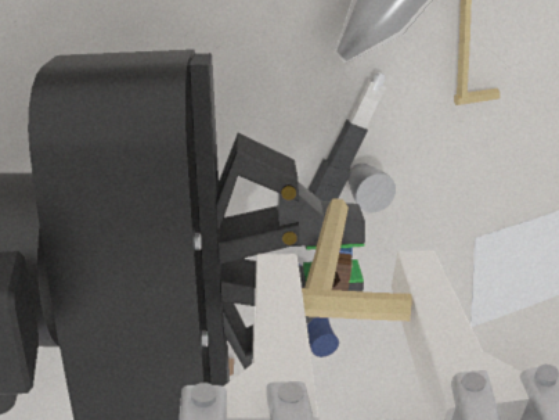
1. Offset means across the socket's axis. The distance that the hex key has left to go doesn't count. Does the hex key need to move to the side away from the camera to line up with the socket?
Yes
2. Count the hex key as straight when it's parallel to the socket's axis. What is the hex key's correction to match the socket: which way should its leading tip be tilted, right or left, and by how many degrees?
Left, 2.2 degrees
